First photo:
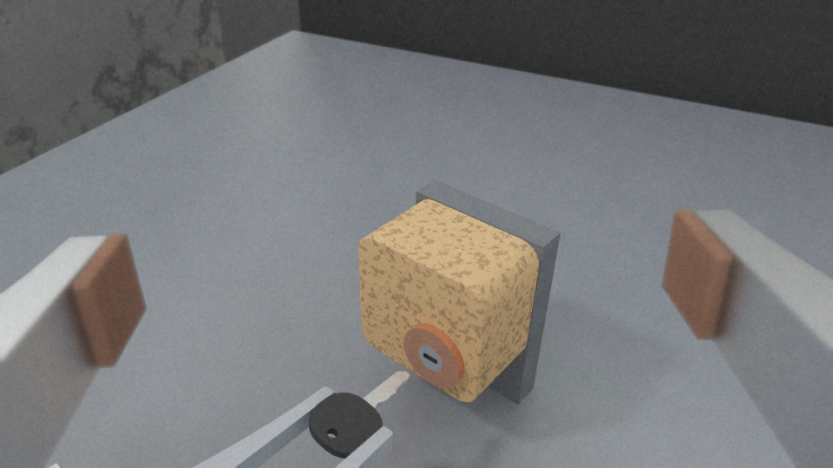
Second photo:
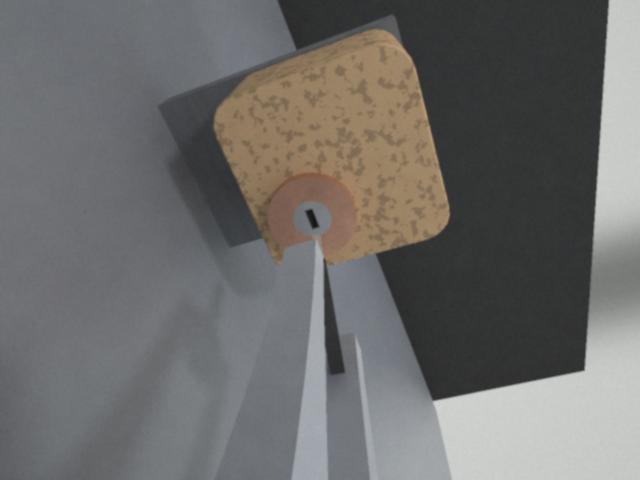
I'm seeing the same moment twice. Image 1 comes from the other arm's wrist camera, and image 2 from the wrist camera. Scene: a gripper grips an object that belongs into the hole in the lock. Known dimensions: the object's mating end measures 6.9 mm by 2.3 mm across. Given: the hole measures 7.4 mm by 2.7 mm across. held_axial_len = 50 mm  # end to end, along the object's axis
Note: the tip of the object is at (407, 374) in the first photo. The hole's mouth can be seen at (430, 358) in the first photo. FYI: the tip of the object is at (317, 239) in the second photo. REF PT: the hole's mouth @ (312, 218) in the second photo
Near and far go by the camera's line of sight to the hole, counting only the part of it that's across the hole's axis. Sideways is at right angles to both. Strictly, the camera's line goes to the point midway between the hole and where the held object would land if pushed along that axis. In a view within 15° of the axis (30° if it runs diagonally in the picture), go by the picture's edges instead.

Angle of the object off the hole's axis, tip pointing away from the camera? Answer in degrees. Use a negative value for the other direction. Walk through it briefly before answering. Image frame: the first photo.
If it were straight, the object would be seen about 58° from end-on
It's seen about 51° from end-on
Its rear end leans 58 - 51 = 7° closer to the camera, so its tip points farther from the camera
Answer: +7
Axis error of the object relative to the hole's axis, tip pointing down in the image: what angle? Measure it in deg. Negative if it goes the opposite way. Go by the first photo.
+2
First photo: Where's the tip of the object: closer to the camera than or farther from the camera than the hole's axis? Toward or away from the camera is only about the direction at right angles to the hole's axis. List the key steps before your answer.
The first photo: tip at (407, 374), hole at (430, 358)
The second photo: tip at (317, 239), hole at (312, 218)
Let g be the gap along the axis, d the offset away from the first photo's camera, and s the offset downward in the first photo
s ≈ -1.2 mm
In the first photo it looks 11.4 mm out along the axis: 0.82 g + 0.57 d = 11.4
In the second photo it looks 2.3 mm across the axis (right is positive): -1.0 d - 0.07 s = 2.3
Solving: g = 15.4 mm, d = -2.2 mm
Answer: closer
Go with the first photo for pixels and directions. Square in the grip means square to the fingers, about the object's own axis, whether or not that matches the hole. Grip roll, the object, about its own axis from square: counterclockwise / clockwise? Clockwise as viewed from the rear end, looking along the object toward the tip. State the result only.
clockwise
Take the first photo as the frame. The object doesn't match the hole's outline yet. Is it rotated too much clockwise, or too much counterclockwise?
It's rotated too much clockwise.
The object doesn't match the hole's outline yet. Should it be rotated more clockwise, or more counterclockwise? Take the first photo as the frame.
It should be rotated more counterclockwise.
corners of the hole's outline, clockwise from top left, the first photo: (423, 352), (437, 360), (437, 364), (423, 356)
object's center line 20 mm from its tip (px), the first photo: (375, 400)
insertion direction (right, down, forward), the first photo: [0.63, -0.43, 0.65]
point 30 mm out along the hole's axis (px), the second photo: (305, 267)
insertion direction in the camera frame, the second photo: [0.05, -0.49, 0.87]
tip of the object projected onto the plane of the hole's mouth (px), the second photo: (319, 217)
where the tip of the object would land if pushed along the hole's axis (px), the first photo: (430, 354)
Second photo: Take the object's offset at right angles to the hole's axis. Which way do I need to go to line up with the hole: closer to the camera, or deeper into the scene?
Deeper into the scene.
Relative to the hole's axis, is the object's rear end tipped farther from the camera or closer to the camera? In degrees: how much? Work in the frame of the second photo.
1° closer
